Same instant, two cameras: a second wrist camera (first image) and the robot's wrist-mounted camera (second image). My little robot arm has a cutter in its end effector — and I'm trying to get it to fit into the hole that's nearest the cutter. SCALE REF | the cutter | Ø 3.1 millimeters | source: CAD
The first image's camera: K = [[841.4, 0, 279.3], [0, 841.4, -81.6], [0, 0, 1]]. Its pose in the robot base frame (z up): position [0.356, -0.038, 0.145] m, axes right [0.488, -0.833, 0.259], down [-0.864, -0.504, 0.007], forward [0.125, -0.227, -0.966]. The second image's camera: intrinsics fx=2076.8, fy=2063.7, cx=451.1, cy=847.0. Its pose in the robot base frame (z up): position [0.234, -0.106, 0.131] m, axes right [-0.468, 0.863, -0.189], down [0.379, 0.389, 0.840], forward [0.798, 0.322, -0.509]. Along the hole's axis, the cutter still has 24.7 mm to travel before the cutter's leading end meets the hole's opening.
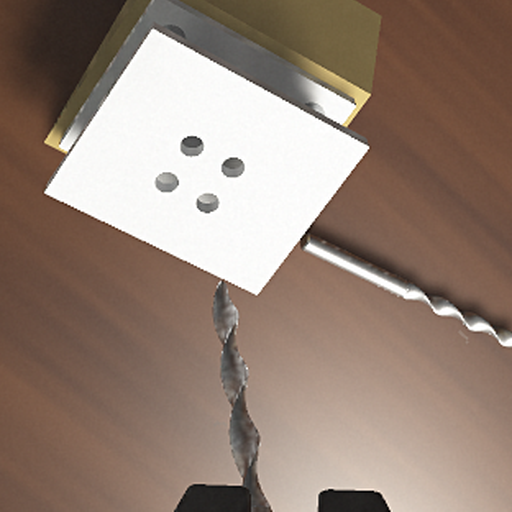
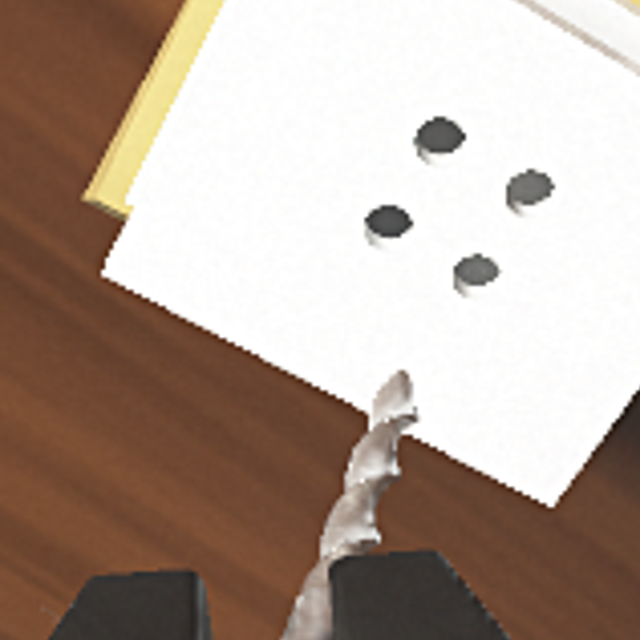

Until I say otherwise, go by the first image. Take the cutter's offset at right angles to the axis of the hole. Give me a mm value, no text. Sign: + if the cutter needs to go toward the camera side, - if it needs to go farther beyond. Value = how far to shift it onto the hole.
0.7
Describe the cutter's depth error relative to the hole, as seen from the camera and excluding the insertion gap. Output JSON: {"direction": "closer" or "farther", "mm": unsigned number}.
{"direction": "farther", "mm": 0.7}
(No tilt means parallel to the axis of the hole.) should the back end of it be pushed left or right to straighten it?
left
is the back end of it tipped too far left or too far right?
right
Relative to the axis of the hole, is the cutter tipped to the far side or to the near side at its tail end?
Far side
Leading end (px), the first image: (222, 290)
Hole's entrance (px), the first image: (233, 167)
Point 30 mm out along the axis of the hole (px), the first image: (238, 317)
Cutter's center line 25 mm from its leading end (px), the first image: (253, 493)
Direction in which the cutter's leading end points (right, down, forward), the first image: [-0.18, -0.38, 0.91]
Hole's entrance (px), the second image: (388, 229)
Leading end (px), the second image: (403, 391)
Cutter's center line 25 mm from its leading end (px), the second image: (332, 591)
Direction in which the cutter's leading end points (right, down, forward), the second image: [0.13, -0.59, 0.80]
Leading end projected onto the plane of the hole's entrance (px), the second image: (415, 218)
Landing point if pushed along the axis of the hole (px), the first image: (220, 172)
